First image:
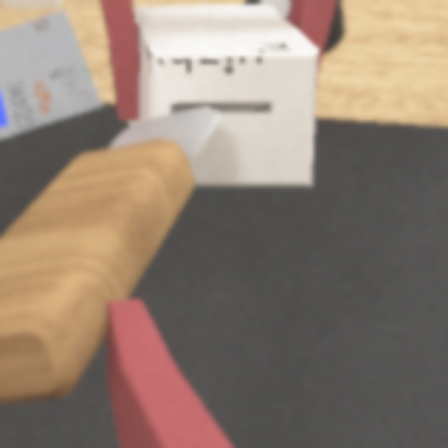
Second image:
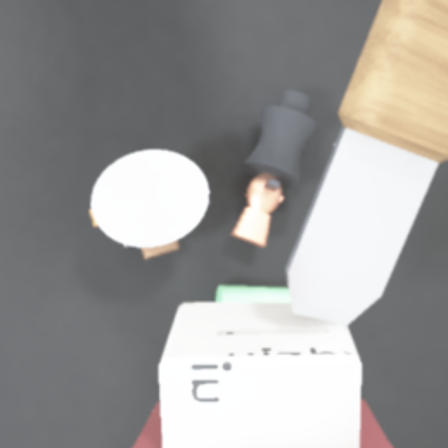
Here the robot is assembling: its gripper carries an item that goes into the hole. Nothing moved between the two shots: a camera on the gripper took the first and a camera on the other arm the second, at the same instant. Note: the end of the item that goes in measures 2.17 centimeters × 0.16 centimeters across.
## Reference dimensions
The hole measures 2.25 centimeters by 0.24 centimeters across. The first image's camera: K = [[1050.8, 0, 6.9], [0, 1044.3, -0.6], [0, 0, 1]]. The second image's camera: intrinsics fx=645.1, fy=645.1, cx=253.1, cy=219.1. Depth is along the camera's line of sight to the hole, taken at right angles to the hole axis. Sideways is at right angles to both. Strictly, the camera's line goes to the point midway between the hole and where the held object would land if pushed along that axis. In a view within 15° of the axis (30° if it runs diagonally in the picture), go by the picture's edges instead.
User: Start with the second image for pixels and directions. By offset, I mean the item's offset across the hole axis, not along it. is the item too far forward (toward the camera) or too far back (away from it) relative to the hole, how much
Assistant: too far back, 1 mm
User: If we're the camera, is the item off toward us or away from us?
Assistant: away from us
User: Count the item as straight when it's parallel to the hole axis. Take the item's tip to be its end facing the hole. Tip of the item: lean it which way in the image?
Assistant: Right
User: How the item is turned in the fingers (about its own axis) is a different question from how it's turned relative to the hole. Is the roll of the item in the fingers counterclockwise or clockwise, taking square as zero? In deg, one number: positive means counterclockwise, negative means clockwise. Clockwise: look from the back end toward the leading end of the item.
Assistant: 17.9
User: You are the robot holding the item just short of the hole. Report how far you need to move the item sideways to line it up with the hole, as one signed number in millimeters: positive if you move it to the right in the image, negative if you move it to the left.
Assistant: -9 mm
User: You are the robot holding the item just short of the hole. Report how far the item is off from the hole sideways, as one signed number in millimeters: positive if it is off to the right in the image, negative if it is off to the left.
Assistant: +9 mm
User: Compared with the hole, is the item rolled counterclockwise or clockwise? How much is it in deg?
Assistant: Counterclockwise, 18.7°
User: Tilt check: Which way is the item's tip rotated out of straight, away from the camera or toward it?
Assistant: The tip is rotated 1.8° toward the camera.
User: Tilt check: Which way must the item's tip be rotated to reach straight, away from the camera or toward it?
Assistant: The tip must be rotated 1.8° away from the camera.
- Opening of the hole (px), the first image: (221, 107)
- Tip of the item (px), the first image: (179, 113)
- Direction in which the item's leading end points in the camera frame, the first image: [0.38, -0.21, 0.90]
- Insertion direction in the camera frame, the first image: [0.02, -0.21, 0.98]
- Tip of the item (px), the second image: (319, 318)
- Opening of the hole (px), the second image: (272, 331)
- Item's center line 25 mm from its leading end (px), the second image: (367, 203)
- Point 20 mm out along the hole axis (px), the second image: (271, 235)
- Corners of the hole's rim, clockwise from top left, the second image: (217, 330), (327, 328), (329, 333), (216, 334)
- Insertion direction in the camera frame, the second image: [0.02, 0.98, 0.21]
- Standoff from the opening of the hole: 0.3 cm
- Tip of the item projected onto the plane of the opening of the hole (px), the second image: (319, 330)
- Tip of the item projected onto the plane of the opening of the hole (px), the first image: (177, 110)
